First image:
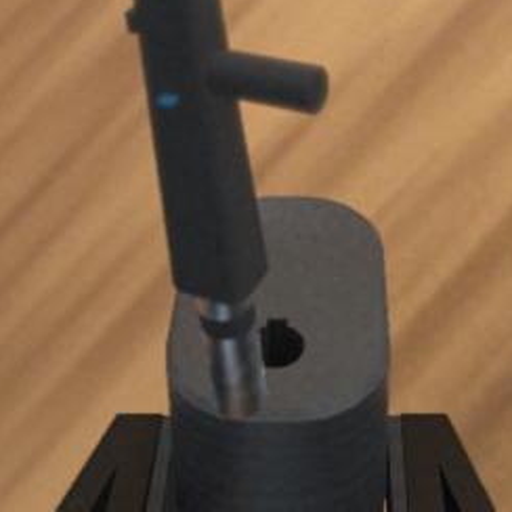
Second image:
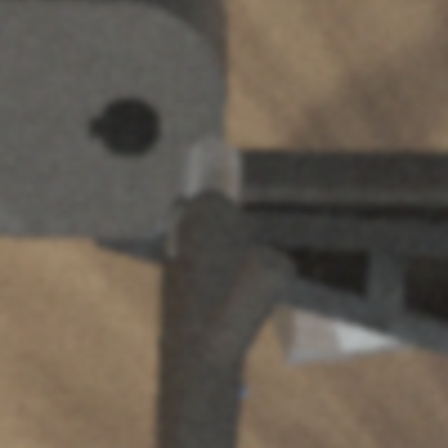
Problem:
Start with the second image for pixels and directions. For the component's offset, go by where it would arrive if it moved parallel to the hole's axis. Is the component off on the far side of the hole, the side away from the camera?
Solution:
Yes
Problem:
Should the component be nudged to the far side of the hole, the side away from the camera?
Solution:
No
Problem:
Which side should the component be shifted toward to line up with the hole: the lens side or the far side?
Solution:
the lens side
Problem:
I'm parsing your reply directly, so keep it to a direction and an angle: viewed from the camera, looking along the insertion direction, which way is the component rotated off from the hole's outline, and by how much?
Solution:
clockwise 26°
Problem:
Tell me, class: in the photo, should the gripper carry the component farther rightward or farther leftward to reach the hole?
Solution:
It should carry it farther leftward.
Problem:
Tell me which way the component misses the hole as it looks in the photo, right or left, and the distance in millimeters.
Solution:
Right, 5.9 millimeters
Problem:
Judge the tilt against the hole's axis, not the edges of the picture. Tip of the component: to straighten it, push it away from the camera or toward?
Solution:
Away
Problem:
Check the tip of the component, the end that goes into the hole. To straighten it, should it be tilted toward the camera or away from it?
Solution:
Away from it
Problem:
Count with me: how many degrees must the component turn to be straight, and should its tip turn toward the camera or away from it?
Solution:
5 degrees, away from the camera.
